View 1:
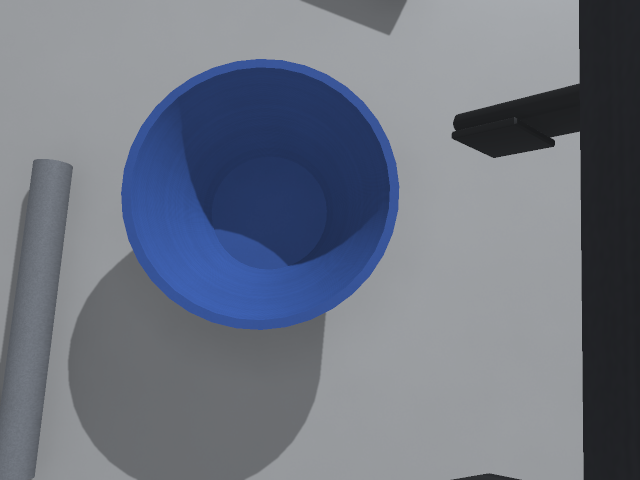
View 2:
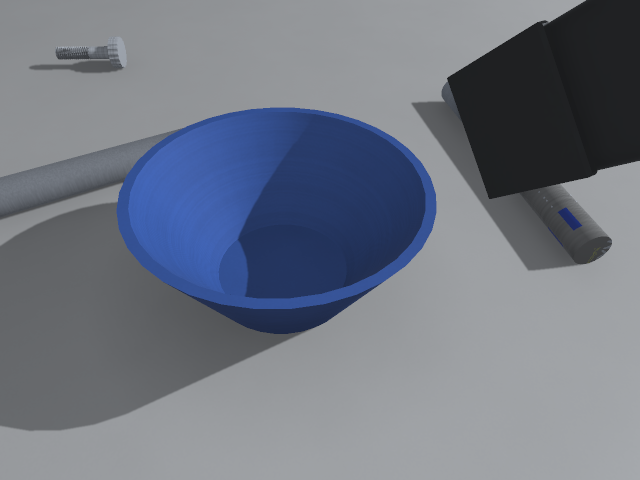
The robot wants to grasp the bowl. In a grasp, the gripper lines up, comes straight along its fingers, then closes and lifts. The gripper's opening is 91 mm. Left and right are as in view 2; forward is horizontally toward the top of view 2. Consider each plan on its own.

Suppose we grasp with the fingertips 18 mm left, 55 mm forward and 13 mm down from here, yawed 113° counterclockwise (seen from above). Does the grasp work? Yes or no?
No

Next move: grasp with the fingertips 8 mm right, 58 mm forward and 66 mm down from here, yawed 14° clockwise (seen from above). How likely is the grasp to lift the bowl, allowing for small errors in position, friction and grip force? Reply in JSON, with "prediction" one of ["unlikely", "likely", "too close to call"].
{"prediction": "unlikely"}

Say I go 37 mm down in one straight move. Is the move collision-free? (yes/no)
yes

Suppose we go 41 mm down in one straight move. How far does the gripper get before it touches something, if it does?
All the way
